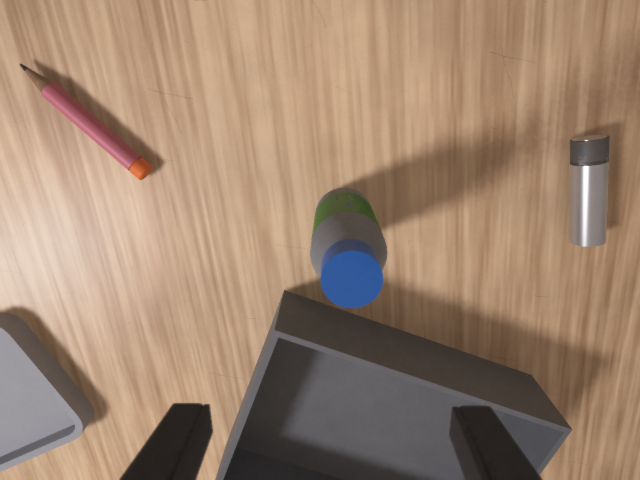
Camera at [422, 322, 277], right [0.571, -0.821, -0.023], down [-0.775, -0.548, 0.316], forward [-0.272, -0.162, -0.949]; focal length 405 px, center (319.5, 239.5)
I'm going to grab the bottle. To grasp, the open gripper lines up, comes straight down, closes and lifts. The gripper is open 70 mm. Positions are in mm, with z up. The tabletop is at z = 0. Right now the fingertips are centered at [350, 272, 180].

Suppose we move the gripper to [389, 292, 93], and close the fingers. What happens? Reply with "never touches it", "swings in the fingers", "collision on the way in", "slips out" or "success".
never touches it

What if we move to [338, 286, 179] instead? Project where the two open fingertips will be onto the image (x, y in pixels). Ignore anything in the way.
[153, 419] and [385, 422]

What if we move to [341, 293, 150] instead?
[170, 346] and [362, 347]

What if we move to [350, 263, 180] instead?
[236, 431] and [472, 433]

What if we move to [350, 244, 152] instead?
[298, 397] and [486, 399]

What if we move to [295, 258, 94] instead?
[226, 380] and [356, 381]

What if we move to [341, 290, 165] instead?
[163, 375] and [375, 377]
